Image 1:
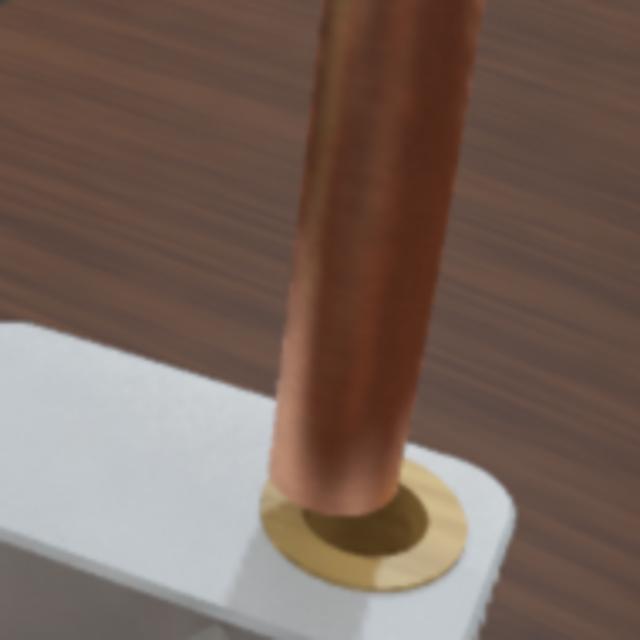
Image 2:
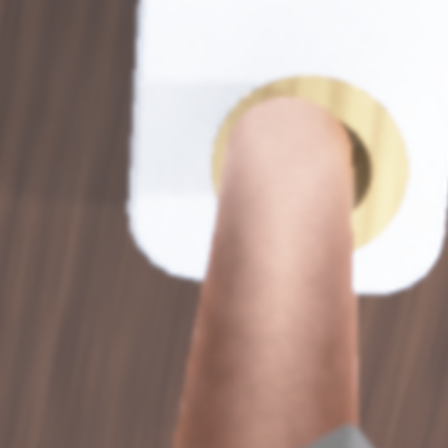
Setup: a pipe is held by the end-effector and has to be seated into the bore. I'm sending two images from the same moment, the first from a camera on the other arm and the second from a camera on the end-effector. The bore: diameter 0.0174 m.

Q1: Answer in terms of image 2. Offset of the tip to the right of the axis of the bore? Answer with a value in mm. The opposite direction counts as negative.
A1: -3.3

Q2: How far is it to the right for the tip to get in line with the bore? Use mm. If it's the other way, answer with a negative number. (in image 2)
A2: 3.3

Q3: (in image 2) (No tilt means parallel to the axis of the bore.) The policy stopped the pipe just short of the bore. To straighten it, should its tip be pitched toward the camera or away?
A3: Its tip should be pitched toward the camera.

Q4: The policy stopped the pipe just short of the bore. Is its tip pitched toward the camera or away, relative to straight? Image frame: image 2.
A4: Its tip is pitched away from the camera.

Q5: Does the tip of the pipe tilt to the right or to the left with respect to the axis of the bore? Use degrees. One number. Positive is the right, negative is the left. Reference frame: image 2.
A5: -2

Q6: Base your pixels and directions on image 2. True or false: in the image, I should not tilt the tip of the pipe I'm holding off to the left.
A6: True

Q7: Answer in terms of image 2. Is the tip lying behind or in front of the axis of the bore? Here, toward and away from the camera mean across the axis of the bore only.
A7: In front

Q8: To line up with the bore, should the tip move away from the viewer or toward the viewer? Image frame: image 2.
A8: Away

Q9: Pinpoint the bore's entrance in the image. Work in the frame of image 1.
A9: (364, 512)

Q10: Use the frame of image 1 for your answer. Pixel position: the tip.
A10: (333, 473)

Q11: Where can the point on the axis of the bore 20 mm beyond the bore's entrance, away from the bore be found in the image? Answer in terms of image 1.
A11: (390, 392)

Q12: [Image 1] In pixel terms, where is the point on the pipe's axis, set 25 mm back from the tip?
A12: (359, 307)

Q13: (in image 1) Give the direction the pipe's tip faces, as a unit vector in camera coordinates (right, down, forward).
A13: [-0.03, 0.76, 0.65]

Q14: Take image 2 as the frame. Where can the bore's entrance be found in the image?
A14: (310, 170)

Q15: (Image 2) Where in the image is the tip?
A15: (288, 156)

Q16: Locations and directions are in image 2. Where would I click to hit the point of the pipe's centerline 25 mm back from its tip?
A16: (283, 224)

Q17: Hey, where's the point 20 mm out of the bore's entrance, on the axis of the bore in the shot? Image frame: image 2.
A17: (303, 227)

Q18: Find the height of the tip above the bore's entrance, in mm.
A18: 7.1

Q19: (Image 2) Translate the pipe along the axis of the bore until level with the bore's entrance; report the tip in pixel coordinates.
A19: (291, 138)

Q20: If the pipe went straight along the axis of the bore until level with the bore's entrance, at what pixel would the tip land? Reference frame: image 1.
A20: (325, 514)
